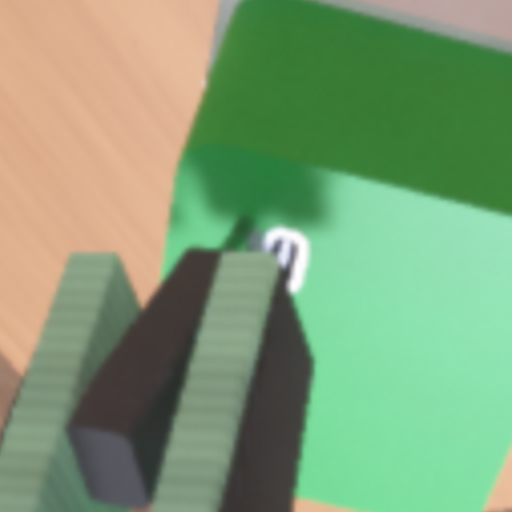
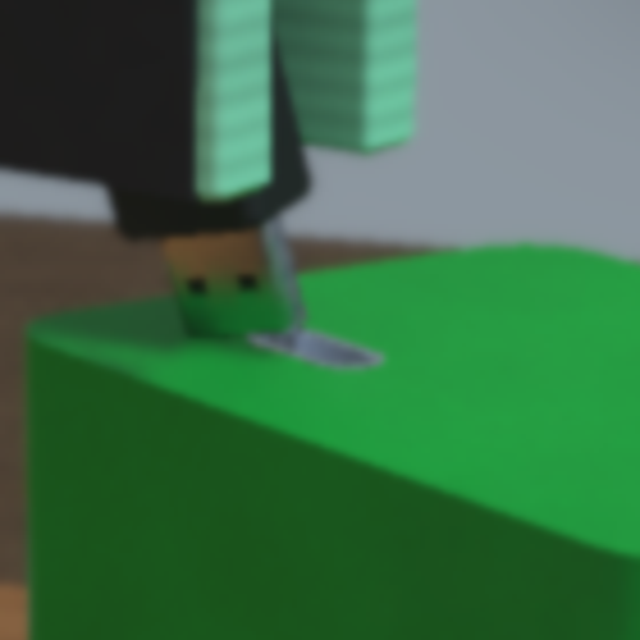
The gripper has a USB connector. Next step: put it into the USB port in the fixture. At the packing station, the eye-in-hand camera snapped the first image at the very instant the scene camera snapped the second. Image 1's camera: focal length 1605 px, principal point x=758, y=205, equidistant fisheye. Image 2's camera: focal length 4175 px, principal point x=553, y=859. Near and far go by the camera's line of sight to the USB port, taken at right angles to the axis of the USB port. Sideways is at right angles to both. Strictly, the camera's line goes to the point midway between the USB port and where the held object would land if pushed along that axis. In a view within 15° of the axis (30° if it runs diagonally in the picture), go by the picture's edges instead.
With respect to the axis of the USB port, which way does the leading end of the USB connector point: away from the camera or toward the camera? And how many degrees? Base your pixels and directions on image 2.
away, 2 degrees
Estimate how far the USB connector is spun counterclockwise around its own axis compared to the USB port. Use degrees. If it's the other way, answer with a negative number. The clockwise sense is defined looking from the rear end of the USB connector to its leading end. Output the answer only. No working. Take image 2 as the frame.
21
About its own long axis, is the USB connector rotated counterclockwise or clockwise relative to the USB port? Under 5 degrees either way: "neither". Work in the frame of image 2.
counterclockwise
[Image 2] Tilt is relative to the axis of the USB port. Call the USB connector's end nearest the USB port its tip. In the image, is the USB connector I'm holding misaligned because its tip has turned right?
Yes
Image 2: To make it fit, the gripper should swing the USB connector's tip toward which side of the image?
Left
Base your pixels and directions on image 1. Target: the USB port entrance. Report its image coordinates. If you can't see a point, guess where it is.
x=282, y=262
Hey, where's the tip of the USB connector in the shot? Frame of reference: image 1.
x=254, y=247
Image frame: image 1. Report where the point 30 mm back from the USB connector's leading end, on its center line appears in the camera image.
x=125, y=439
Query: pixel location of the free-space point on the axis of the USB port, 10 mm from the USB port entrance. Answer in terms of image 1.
x=263, y=336
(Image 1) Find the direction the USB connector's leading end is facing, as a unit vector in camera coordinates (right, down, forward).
[0.16, -0.56, 0.82]
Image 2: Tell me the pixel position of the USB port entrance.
x=315, y=348
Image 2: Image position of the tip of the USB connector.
x=247, y=330
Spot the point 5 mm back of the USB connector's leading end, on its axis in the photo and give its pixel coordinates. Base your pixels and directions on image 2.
x=226, y=249
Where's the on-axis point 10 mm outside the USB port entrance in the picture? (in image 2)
x=317, y=180
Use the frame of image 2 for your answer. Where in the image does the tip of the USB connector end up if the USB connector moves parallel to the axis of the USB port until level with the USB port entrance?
x=247, y=347
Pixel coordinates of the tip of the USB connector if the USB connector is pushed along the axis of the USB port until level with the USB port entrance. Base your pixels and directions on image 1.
x=256, y=240
